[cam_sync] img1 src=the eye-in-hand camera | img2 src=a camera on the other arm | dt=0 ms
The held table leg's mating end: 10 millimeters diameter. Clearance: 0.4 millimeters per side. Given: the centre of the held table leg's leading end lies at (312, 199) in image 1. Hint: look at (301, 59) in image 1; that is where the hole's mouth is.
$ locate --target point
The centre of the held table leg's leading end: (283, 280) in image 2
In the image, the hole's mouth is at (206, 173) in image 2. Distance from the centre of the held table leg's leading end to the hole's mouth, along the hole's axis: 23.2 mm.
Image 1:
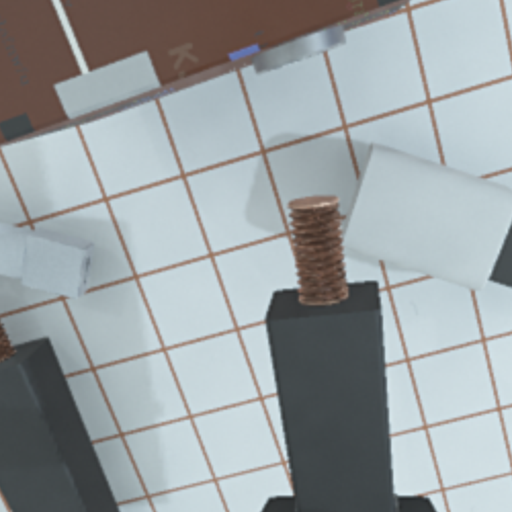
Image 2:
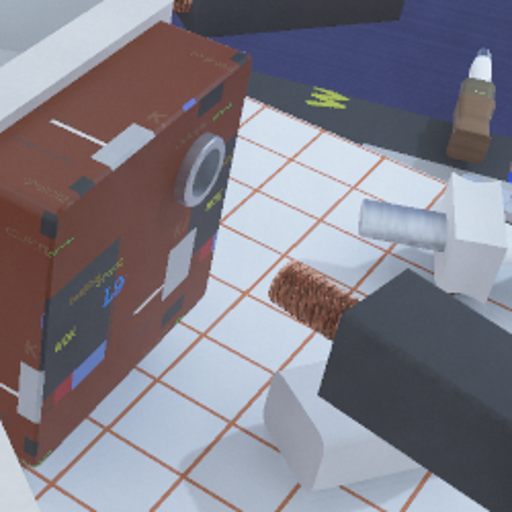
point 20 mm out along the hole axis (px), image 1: (339, 181)
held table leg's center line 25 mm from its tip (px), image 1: (327, 328)
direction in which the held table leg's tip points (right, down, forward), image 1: [-0.11, -0.92, -0.37]
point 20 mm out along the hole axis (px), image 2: (295, 212)
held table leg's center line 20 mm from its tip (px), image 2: (367, 335)
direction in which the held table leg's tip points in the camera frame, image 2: [-0.66, -0.50, 0.56]
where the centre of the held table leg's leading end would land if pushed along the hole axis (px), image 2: (182, 232)
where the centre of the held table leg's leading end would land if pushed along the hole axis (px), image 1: (270, 71)

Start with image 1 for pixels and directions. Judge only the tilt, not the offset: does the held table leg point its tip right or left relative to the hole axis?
right

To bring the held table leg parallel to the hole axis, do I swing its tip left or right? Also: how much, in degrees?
12.0 deg left

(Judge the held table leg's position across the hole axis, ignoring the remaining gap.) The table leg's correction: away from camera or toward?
Toward the camera.

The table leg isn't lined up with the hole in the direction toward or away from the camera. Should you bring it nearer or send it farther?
Nearer

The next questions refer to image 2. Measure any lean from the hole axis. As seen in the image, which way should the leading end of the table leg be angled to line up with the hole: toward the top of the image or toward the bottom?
bottom
